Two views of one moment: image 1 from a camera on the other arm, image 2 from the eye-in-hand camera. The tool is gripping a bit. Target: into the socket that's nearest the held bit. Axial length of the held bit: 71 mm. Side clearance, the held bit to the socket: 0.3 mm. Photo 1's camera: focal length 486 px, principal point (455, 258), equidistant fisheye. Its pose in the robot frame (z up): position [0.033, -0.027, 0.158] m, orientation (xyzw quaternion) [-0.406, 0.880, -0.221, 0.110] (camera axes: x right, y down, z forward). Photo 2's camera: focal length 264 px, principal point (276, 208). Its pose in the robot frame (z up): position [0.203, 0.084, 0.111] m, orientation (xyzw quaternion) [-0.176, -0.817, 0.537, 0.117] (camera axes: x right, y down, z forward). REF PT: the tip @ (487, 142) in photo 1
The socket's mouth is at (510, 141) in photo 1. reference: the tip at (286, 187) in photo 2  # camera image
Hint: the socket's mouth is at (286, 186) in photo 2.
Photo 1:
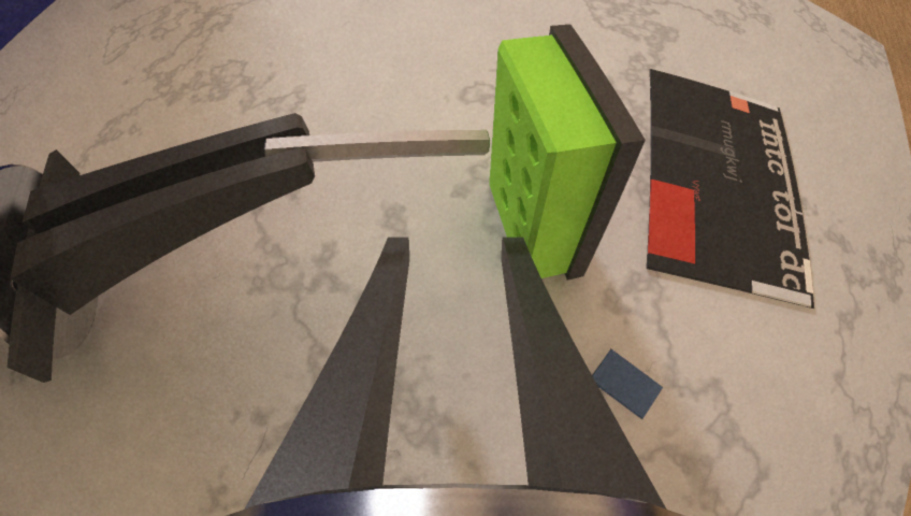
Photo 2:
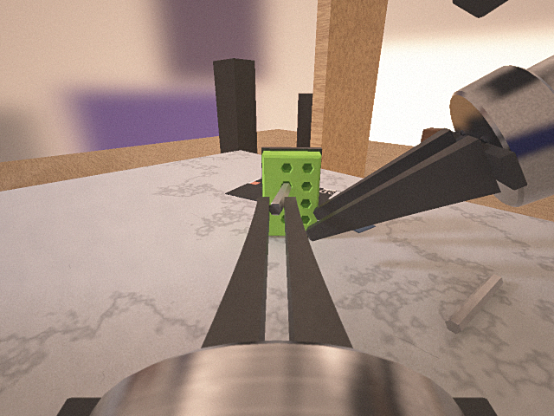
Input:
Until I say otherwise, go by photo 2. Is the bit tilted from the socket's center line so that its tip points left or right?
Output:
Right
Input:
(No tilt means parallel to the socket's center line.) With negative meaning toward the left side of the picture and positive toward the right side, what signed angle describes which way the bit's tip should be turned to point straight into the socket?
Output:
-5°
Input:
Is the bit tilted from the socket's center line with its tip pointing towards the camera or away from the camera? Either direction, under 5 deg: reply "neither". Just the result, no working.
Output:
Away
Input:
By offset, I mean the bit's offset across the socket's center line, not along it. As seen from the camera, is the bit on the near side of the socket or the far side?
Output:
near
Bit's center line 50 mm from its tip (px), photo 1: (331, 147)
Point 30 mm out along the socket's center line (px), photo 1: (421, 158)
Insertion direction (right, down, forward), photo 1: [0.97, -0.21, 0.10]
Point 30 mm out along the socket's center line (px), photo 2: (285, 199)
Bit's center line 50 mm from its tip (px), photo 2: (279, 201)
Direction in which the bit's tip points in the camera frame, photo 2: [0.12, -0.25, 0.96]
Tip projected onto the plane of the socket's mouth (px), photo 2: (286, 184)
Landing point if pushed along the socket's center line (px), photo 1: (510, 138)
